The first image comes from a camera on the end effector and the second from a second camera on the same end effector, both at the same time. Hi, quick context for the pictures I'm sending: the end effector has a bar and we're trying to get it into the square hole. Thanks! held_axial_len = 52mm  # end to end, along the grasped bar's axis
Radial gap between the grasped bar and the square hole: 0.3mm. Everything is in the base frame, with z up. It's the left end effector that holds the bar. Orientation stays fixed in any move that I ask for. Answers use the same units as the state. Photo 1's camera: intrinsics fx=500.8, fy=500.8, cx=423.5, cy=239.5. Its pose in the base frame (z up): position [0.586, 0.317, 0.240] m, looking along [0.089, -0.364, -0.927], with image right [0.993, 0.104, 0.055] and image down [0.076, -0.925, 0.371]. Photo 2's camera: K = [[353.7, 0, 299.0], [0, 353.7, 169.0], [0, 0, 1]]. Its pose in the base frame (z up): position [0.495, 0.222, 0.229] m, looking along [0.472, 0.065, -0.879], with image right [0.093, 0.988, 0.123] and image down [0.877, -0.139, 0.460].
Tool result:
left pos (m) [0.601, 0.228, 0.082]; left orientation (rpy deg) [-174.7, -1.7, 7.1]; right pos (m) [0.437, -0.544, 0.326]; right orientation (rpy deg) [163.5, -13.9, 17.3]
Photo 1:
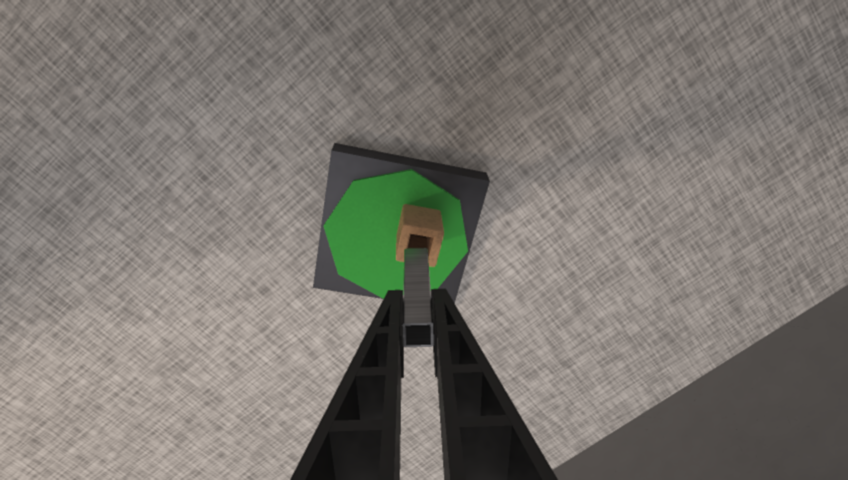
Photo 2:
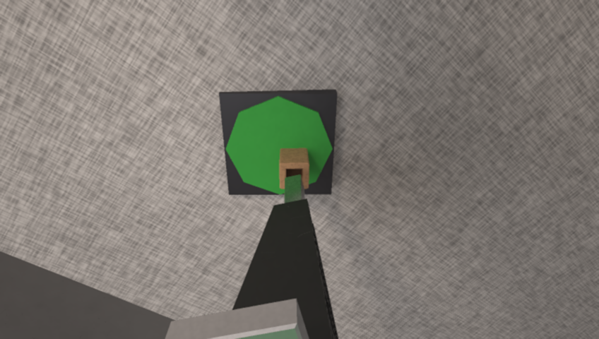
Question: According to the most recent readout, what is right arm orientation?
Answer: [163.5, -13.9, 17.3]
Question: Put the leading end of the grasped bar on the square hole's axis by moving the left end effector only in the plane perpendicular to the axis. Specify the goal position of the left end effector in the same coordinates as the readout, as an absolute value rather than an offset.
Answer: [0.603, 0.228, 0.082]
